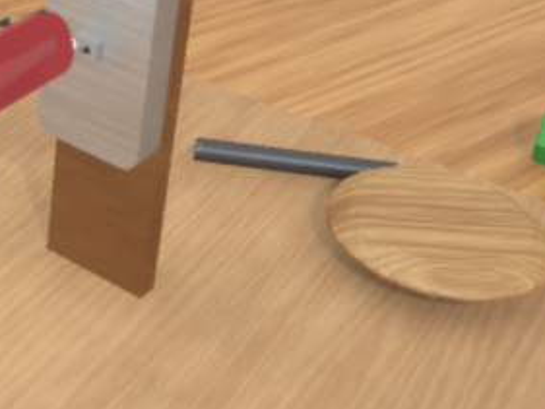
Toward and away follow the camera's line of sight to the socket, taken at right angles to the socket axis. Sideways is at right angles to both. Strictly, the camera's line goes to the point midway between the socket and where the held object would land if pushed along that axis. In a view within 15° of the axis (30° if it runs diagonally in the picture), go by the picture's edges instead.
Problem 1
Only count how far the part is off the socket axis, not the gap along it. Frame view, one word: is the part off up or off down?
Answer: up
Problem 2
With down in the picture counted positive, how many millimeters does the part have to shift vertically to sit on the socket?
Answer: 1.1 mm
